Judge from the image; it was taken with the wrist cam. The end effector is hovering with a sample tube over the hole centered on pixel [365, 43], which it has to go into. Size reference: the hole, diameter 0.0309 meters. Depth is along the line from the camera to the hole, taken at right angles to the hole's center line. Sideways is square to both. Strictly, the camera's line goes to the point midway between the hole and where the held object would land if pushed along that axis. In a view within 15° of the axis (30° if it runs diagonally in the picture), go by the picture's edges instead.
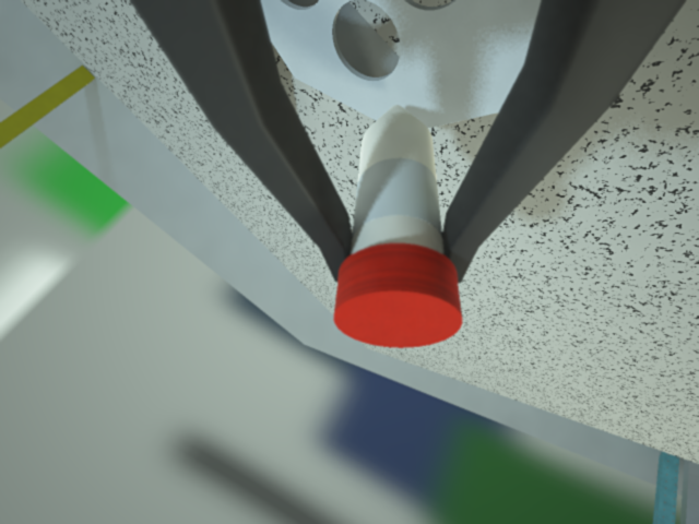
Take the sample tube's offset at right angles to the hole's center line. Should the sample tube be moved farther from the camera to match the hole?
No
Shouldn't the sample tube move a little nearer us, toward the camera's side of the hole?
Yes
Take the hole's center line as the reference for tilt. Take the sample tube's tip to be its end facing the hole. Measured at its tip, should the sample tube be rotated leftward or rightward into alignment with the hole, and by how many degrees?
Rightward, 16°
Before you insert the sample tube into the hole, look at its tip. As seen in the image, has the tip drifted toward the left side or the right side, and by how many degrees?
The left side, 16 degrees
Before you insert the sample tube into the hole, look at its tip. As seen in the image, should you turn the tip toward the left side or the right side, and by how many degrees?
The right side, 16 degrees
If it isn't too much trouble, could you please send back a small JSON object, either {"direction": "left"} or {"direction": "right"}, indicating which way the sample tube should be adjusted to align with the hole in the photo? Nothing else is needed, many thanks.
{"direction": "left"}
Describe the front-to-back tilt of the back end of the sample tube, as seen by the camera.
Leaning toward the camera
